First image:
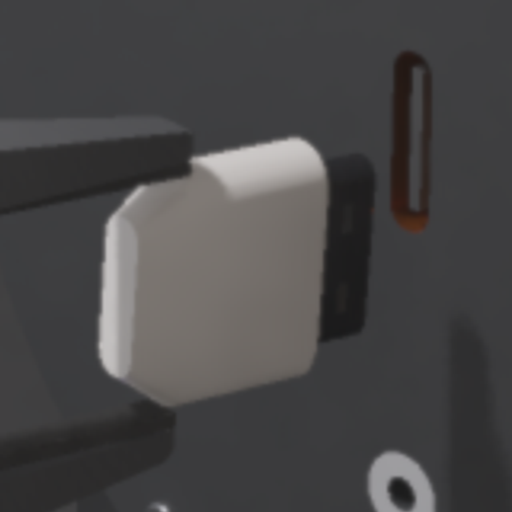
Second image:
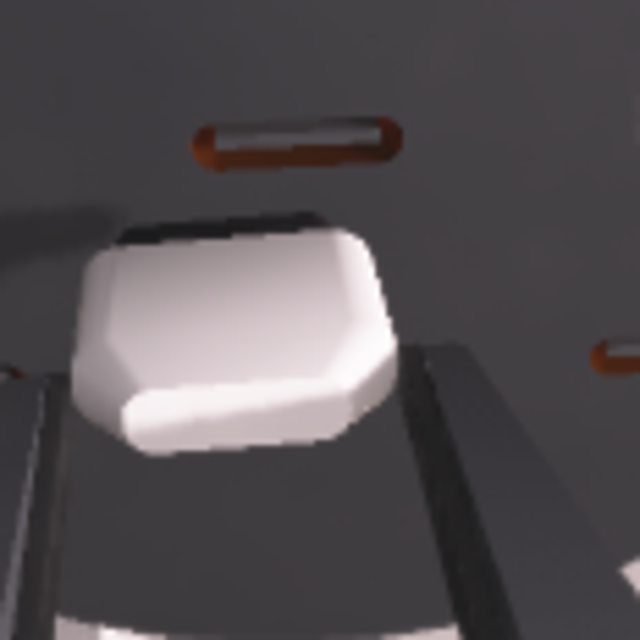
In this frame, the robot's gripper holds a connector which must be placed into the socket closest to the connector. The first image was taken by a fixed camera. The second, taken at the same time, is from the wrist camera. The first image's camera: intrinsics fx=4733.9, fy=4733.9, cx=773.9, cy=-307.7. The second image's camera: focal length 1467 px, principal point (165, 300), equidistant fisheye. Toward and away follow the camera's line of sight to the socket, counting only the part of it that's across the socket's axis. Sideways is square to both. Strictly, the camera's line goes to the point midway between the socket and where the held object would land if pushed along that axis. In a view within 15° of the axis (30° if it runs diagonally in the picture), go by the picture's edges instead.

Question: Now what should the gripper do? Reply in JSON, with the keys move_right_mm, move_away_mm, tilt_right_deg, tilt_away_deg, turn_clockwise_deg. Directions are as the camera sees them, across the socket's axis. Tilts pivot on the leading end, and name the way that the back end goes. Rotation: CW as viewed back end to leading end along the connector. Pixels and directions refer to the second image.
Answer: {"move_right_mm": 7.3, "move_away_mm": -3.4, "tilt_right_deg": -3, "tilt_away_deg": 12, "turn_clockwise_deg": 0}
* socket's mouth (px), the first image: (411, 142)
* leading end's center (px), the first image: (357, 244)
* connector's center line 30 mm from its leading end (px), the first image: (126, 295)
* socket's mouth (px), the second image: (297, 143)
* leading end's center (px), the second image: (223, 242)
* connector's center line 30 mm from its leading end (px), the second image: (237, 409)
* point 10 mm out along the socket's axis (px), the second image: (300, 201)
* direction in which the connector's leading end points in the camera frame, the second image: [0.00, -0.46, 0.89]
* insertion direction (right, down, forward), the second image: [0.05, -0.63, 0.77]
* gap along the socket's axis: 11.8 mm
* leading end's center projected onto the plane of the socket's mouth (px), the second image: (225, 172)
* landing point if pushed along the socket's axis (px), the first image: (429, 212)
